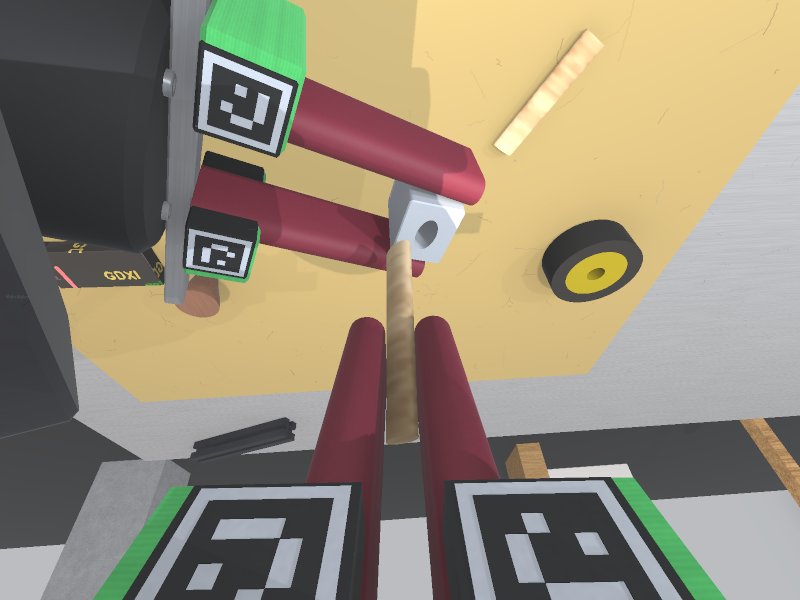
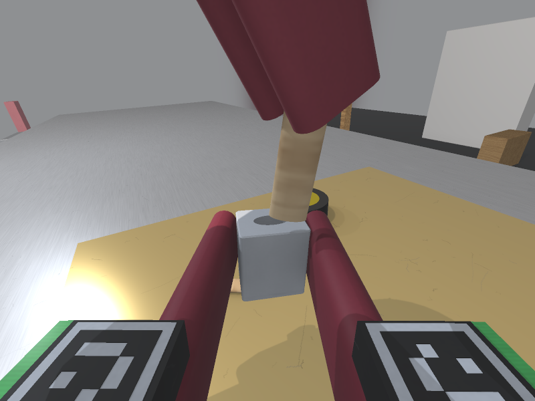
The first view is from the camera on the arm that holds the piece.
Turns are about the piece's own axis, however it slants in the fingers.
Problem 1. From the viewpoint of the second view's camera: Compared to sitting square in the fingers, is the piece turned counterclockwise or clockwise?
Clockwise
